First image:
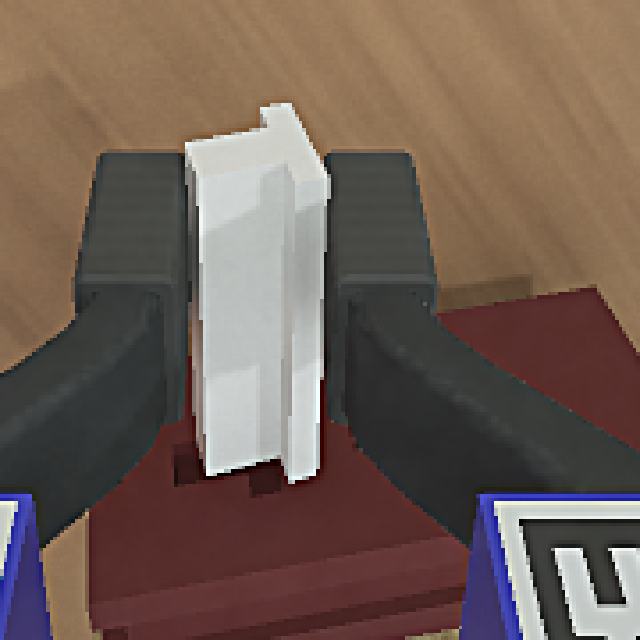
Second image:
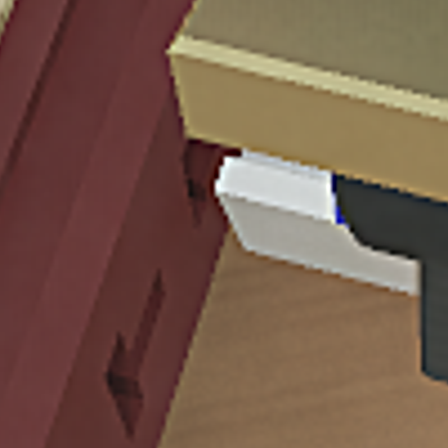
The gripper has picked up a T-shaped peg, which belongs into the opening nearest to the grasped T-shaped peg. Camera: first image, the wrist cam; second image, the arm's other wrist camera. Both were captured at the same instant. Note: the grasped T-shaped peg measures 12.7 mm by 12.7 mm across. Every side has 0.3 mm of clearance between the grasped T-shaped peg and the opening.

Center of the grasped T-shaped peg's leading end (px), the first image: [251, 442]
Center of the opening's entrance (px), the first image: [224, 456]
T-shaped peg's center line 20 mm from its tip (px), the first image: [250, 325]
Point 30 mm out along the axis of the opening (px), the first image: [199, 267]
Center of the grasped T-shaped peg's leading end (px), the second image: [250, 163]
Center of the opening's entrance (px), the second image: [207, 144]
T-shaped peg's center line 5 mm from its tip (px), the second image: [297, 175]
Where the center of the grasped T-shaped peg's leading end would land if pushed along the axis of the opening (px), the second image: [194, 149]
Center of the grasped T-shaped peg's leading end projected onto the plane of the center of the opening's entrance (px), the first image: [255, 476]
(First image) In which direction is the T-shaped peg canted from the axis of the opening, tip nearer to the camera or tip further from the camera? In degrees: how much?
6° further
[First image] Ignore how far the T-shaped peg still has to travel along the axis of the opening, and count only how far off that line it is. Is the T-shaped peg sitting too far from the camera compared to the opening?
No
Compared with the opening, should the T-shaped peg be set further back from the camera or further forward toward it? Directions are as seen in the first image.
Further back
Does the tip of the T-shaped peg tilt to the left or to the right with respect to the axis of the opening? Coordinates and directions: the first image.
Left
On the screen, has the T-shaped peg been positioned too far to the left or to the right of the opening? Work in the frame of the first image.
It has been positioned too far to the right.
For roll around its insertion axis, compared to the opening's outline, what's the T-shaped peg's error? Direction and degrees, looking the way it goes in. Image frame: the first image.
Counterclockwise 9°
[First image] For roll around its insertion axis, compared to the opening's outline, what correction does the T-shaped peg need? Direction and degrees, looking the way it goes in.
Clockwise 9°
